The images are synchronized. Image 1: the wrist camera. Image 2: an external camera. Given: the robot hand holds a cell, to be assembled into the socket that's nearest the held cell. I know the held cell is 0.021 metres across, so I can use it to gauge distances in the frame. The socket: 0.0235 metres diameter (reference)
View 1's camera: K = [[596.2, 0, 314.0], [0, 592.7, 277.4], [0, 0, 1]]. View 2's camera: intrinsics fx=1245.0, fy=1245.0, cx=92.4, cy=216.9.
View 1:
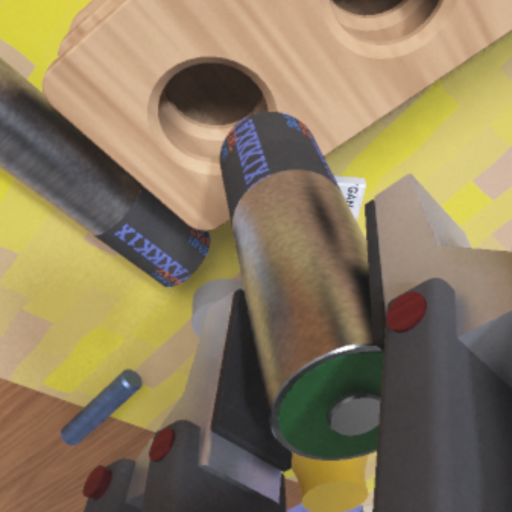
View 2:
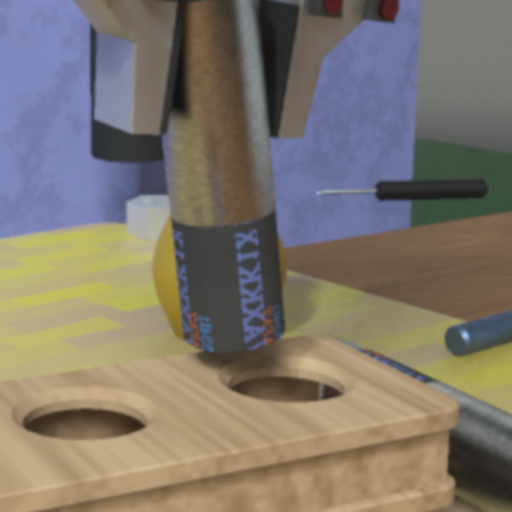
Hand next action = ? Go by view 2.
Tilt the cell's tail end 5.8° right and 4.7° away from the camera, pivoting on its tip. Shift the cell 10.7 mm right and 6.7 mm toward the camera. Then push it straight in.
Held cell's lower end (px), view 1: (269, 158)
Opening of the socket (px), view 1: (213, 119)
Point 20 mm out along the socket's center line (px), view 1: (212, 170)
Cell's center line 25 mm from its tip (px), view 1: (289, 218)
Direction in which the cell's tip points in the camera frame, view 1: [-0.21, -0.59, 0.78]
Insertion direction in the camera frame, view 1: [-0.11, -0.67, 0.73]
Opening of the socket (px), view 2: (286, 378)
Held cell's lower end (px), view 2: (234, 333)
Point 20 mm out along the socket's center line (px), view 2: (288, 281)
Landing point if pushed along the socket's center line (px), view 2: (233, 365)
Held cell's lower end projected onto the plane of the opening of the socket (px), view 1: (267, 142)
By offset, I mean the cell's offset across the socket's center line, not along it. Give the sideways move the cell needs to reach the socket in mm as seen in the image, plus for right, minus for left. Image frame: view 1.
-11.3 mm
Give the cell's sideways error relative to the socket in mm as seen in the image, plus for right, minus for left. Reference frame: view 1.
+11.3 mm
